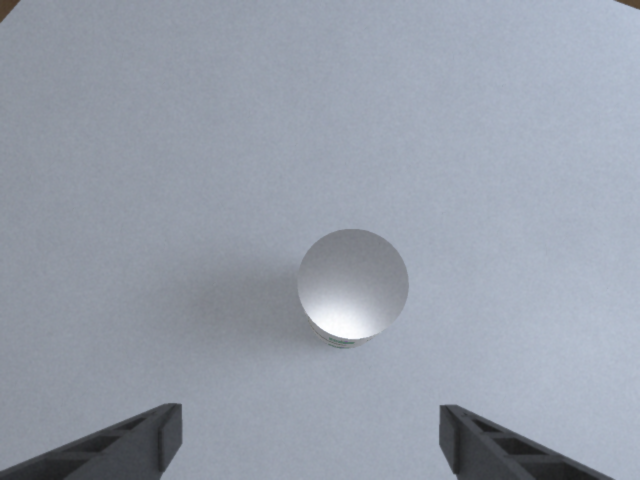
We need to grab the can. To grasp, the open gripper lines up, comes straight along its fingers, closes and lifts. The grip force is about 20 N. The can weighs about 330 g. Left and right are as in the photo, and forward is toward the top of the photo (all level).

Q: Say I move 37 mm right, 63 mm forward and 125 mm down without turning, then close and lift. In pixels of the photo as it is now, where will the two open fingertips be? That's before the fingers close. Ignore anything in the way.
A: (311, 293) and (440, 293)

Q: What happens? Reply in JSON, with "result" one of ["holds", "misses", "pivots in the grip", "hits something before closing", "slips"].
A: {"result": "hits something before closing"}

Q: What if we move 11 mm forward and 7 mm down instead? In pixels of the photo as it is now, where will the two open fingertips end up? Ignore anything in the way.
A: (192, 387) and (431, 388)

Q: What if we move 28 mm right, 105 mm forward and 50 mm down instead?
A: (290, 183) and (455, 182)

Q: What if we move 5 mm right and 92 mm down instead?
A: (248, 402) and (405, 403)

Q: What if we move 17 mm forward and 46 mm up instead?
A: (125, 365) and (483, 366)
